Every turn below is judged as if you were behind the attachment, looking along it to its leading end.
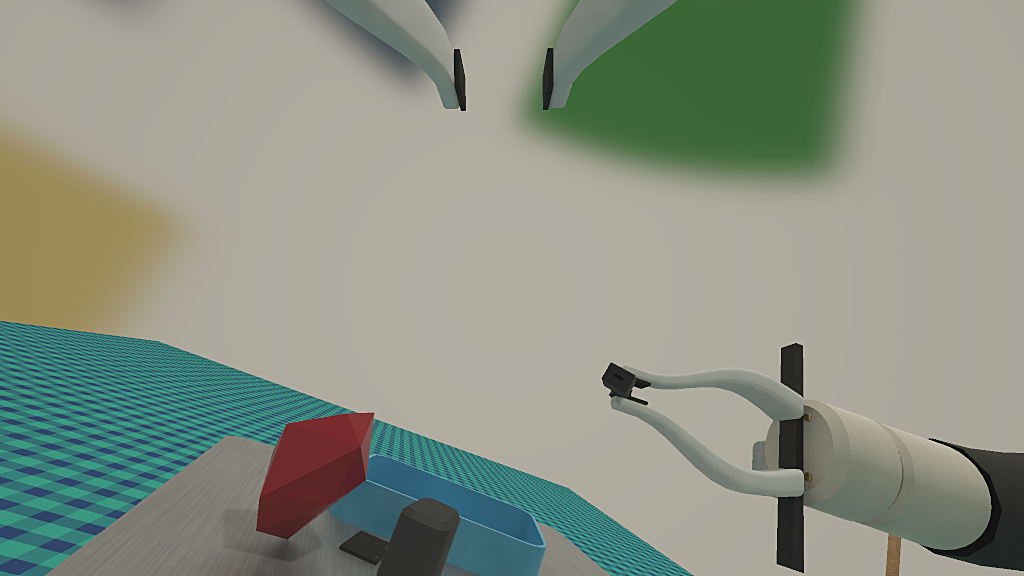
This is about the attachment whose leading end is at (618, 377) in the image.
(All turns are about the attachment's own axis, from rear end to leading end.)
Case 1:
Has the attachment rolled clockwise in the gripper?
No
